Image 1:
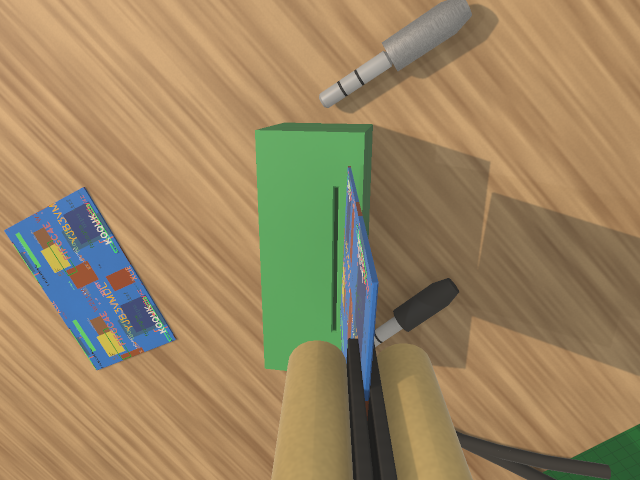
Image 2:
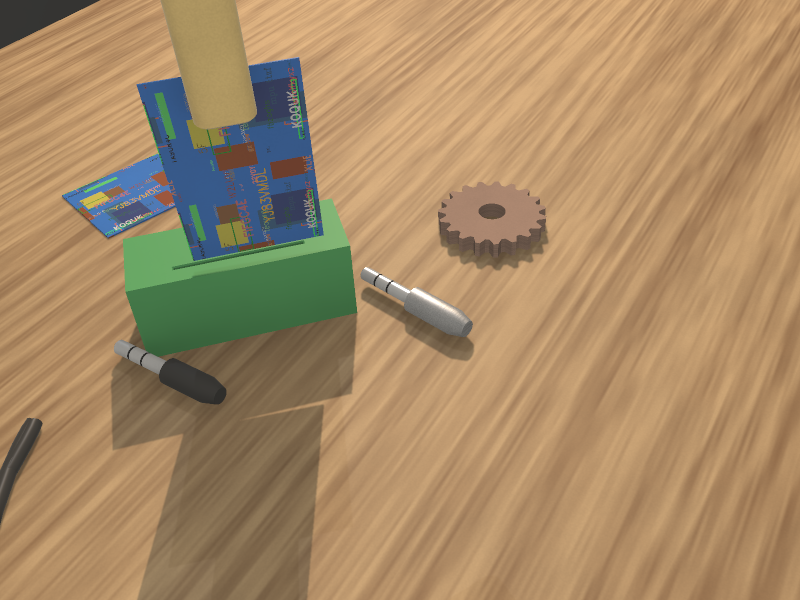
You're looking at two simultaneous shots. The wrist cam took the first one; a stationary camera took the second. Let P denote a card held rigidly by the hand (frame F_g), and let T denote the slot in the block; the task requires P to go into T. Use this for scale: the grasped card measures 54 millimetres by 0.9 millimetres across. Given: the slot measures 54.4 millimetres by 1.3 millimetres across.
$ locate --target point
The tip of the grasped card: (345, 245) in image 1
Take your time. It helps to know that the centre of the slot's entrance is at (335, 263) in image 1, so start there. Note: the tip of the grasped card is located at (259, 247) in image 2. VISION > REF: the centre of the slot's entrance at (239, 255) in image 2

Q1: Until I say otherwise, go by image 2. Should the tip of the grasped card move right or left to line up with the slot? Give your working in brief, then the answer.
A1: Tip at (259, 247), slot at (239, 255)
Gap along the axis ≈ 4.6 mm
Pushed straight in, it lands at (260, 256)
Its miss has a component of 21.1 px right
Scale that way ≈ 2.44 px/mm
Offset = 21.1 / 2.44 = 8.6 mm
Answer: Left

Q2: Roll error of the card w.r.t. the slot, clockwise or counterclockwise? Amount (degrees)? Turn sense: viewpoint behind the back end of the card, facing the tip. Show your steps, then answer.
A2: Across its tip, its midline runs from (196, 260) to (320, 235)
Matched to the slot, that would run from (197, 261) to (320, 234)
So it's rolled about 2° clockwise
Answer: Clockwise, 2°

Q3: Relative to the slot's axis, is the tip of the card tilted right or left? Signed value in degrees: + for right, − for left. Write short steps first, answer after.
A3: Tip at (259, 247)
50 mm back along its center line: (237, 154)
If it were straight, that would be at (238, 141)
The difference has a component of 3.0 px left
At about 2.75 px/mm, that's 3.0 / 2.75 = 1.1 mm
Its back end leans asin(1.1 / 50) = 1° that way, so its tip points right
Answer: 1

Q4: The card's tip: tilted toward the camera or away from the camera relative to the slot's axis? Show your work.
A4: Tip at (259, 247)
50 mm back along its center line: (237, 154)
If it were straight, that would be at (238, 141)
The difference has a component of 11.1 px toward the camera
At about 1.38 px/mm, that's 11.1 / 1.38 = 8.0 mm
Its back end leans asin(8.0 / 50) = 9° that way, so its tip points away from the camera
Answer: Away

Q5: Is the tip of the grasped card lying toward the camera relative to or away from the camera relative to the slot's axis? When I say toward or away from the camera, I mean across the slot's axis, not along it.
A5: Toward

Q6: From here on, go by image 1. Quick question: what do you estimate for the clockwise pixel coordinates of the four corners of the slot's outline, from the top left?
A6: (334, 190), (338, 190), (336, 329), (332, 328)

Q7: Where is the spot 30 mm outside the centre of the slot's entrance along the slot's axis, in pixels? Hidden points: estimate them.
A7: (320, 300)

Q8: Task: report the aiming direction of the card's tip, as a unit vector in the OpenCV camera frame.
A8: [0.01, -0.33, 0.94]

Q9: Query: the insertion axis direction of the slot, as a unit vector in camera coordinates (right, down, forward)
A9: [0.17, -0.30, 0.94]

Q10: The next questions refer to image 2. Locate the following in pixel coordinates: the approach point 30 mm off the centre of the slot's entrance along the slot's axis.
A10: (225, 195)

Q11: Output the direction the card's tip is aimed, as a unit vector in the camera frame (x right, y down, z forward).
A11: [0.02, 0.63, 0.77]

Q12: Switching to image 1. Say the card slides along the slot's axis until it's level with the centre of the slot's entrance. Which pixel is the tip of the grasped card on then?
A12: (346, 241)

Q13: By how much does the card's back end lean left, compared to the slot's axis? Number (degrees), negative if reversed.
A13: -9

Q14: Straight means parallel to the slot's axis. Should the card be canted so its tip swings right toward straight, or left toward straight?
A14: Right

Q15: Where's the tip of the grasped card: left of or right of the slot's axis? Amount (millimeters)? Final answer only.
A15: Right, 0.8 mm
